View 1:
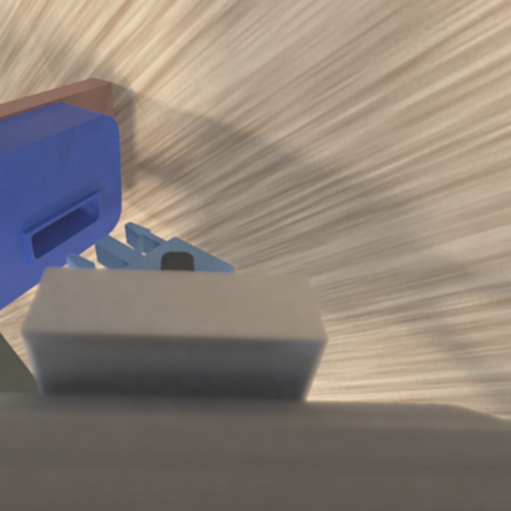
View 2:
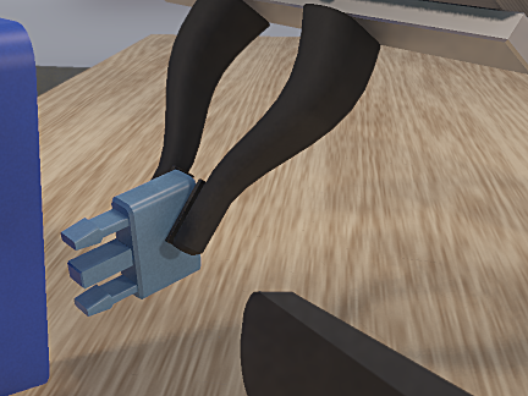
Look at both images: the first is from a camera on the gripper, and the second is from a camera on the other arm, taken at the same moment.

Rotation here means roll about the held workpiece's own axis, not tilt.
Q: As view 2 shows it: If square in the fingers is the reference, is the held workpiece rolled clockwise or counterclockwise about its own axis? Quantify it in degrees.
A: clockwise, 1°

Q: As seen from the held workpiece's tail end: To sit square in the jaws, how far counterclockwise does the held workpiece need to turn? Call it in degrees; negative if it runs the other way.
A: -1

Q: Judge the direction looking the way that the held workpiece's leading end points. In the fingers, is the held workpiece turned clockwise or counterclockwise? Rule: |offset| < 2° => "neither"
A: neither
